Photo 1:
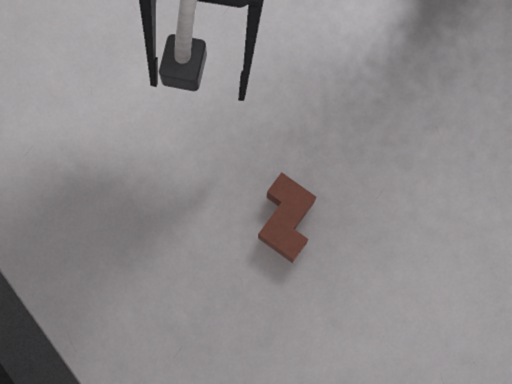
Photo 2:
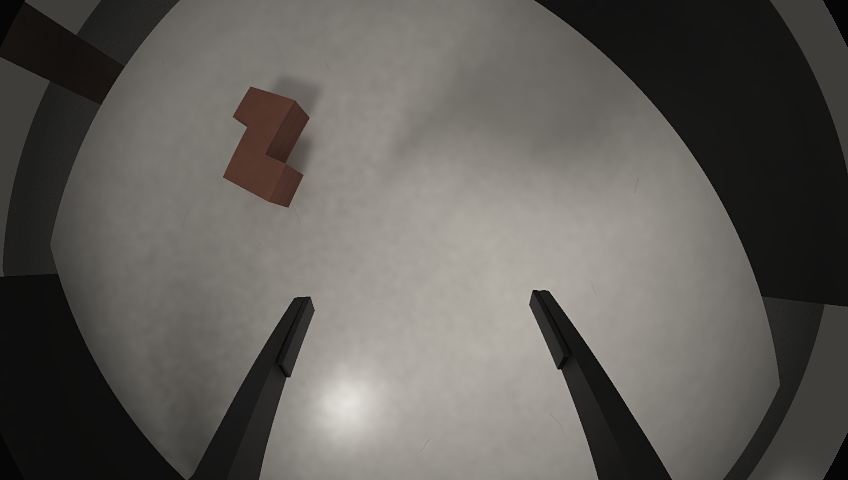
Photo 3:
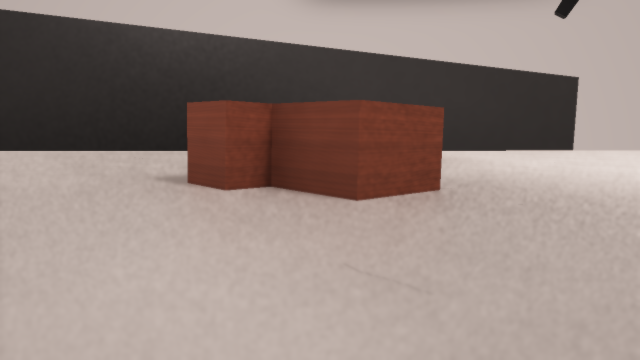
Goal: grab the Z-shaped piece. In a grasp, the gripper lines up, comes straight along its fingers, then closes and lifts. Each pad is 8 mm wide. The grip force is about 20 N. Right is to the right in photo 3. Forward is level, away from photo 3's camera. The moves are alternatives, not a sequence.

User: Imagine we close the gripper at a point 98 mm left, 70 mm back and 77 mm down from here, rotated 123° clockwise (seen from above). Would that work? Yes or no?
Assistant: Yes

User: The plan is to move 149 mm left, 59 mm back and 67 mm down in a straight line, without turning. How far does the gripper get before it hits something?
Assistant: All the way

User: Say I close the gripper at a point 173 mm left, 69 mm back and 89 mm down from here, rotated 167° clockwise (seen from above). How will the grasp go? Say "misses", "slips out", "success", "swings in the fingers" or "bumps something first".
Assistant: slips out

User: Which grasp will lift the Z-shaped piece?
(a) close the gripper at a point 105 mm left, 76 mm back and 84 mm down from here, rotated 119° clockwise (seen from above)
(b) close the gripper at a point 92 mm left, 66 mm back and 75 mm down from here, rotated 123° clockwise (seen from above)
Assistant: (b)

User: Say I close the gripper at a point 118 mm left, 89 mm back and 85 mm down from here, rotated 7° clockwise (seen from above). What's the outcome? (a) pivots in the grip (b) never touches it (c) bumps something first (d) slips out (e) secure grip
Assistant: e

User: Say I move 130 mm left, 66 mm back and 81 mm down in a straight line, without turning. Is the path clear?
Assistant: No

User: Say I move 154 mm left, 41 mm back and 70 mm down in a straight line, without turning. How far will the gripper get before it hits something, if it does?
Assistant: About 156 mm

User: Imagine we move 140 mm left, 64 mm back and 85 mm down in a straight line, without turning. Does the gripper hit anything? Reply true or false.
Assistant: true

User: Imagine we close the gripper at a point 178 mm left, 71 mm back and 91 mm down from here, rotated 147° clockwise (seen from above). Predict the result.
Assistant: A finger catches its edge, and pushes it aside.

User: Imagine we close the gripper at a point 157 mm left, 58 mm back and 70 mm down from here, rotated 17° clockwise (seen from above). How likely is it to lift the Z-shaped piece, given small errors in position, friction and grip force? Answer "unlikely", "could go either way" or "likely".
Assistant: likely
